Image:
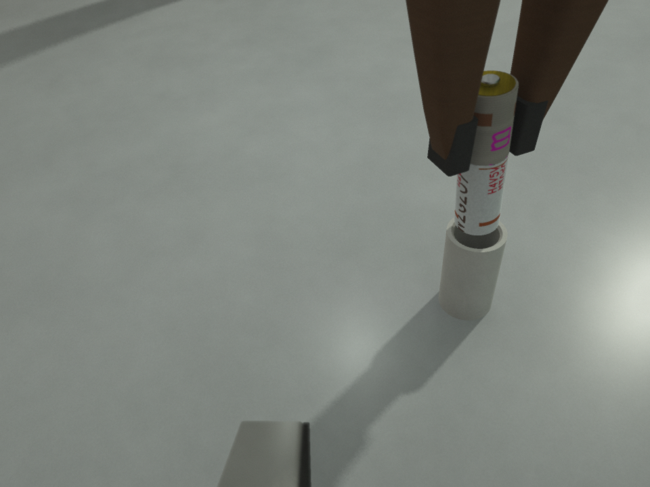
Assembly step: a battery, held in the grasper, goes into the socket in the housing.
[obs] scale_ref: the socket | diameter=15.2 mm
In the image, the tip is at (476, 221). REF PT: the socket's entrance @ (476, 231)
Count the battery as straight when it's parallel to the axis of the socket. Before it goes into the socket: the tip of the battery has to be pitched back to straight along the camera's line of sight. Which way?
Toward the lens
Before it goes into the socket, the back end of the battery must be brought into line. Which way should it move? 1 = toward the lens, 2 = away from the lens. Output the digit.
2
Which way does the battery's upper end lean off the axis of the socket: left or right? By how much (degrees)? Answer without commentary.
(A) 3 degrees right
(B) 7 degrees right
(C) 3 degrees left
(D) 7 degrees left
C
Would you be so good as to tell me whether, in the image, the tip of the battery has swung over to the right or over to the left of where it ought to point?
It has swung 3° over to the right.
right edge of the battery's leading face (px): (499, 223)
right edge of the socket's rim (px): (500, 235)
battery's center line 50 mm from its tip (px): (489, 82)
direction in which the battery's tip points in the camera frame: [0.14, 0.69, 0.71]
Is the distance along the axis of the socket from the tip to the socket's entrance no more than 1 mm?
no
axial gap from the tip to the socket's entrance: 4 mm
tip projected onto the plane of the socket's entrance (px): (474, 229)
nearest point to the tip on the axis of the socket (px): (478, 222)
